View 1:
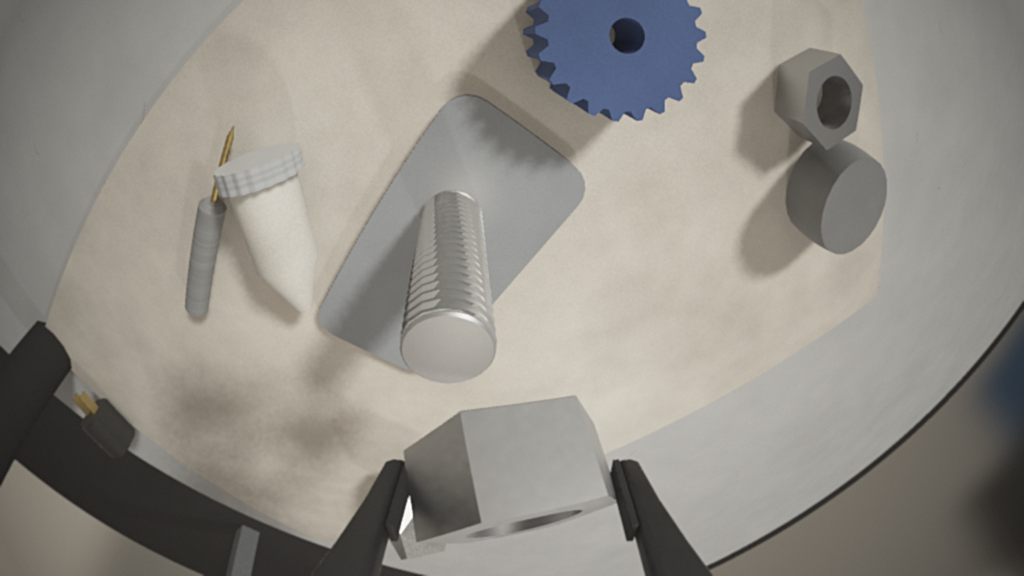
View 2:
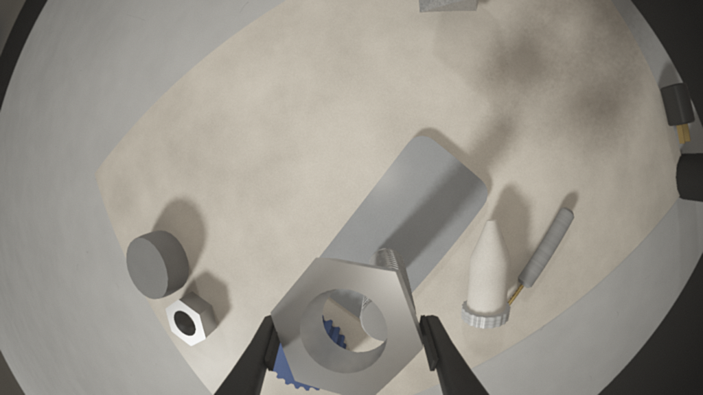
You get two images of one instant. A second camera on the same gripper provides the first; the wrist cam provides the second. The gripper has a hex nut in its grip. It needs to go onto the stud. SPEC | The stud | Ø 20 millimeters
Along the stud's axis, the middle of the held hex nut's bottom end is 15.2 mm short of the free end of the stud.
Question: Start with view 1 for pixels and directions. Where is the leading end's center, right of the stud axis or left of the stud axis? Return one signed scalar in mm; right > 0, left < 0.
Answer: +9.6

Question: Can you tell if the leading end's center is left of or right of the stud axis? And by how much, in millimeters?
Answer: Right, 9.6 mm

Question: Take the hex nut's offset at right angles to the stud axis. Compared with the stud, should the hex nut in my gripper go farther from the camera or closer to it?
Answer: It should go closer to the camera.

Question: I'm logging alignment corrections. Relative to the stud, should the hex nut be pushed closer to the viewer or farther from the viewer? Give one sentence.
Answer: It should be pushed closer to the viewer.

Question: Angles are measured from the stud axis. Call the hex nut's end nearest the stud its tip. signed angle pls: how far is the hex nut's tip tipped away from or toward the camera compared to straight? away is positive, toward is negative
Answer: -17°
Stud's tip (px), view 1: (447, 352)
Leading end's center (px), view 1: (503, 437)
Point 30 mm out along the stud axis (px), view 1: (448, 489)
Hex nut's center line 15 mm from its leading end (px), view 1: (521, 515)
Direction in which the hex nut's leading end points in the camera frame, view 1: [-0.22, -0.76, 0.61]
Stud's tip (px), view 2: (388, 319)
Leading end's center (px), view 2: (357, 318)
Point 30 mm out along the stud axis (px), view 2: (389, 375)
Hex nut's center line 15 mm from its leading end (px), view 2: (344, 330)
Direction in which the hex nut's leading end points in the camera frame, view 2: [0.22, 0.22, 0.95]
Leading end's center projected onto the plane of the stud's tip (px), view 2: (361, 296)
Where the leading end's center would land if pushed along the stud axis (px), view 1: (496, 378)
